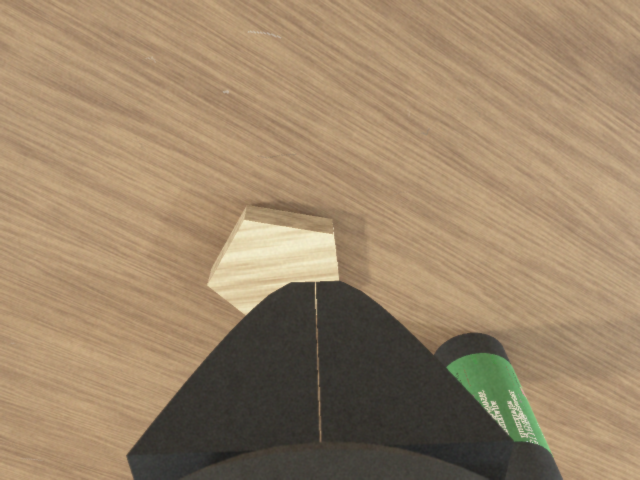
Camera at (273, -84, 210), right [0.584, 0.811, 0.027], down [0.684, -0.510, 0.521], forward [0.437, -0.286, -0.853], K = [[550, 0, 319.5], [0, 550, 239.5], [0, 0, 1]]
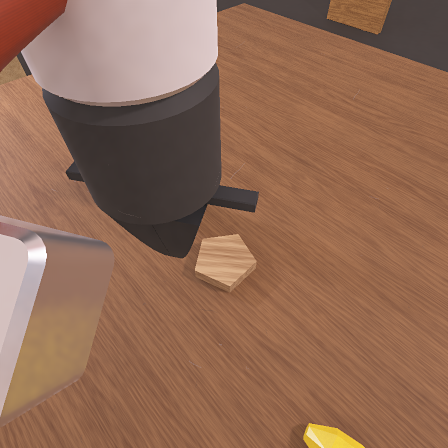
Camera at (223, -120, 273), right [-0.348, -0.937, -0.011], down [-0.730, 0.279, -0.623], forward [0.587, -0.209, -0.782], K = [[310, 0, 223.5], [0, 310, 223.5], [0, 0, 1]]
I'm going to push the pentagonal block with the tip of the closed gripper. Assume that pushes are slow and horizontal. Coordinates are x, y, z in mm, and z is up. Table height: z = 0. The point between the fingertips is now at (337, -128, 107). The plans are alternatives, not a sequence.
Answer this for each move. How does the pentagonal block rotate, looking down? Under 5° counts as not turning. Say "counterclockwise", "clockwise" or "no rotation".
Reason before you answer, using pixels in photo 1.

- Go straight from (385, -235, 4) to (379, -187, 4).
Center of mass: (279, 269)
Path: (190, 335) to (260, 280)
Looking along the push, its line passes 1 mm left of the center of mass.
That leaves almost no lever to turn it.
Answer: no rotation

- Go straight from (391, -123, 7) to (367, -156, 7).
Center of mass: (279, 269)
Path: (394, 227) to (298, 228)
Looking along the push, its line passes 21 mm right of the center of mass.
Pushing on the right turns it counterclockwise.
Answer: counterclockwise

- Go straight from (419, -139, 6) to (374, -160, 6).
Center of mass: (279, 269)
Path: (396, 287) to (301, 243)
Looking along the push, its line passes 16 mm right of the center of mass.
Pushing on the right turns it counterclockwise.
Answer: counterclockwise

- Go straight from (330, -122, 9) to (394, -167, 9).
Center of mass: (279, 269)
Path: (312, 118) to (313, 285)
Looking along the push, its line passes 15 mm left of the center of mass.
Pushing on the left turns it clockwise.
Answer: clockwise

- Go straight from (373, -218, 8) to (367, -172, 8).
Center of mass: (279, 269)
Path: (198, 308) to (268, 250)
Looking along the push, its line passes 11 mm left of the center of mass.
Pushing on the left turns it clockwise.
Answer: clockwise

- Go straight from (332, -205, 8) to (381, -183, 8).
Center of mass: (279, 269)
Path: (155, 232) to (269, 282)
Looking along the push, its line passes 8 mm right of the center of mass.
Pushing on the right turns it counterclockwise.
Answer: counterclockwise
